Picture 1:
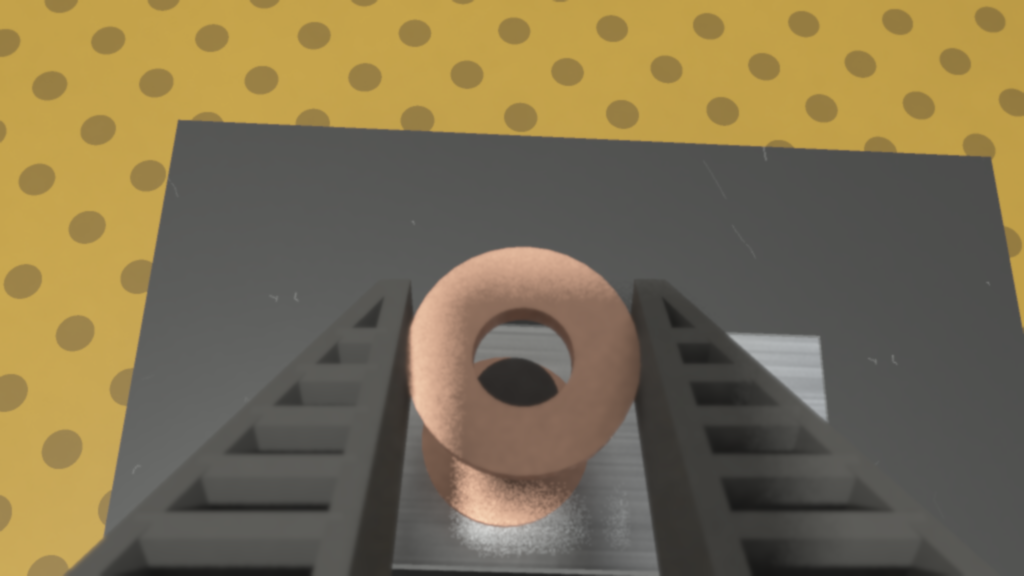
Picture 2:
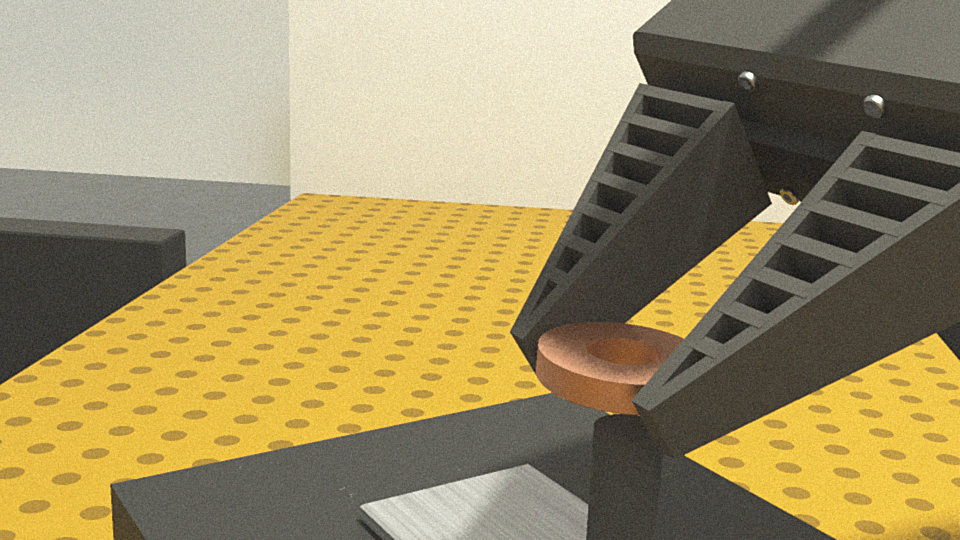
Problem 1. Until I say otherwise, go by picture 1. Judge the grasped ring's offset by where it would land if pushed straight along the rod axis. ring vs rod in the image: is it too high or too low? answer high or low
high
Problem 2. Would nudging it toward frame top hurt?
Yes
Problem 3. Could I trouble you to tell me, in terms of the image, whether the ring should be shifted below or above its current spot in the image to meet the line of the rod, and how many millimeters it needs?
Below, 3.0 mm
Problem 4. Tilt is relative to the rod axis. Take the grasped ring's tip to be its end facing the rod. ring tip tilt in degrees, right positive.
3
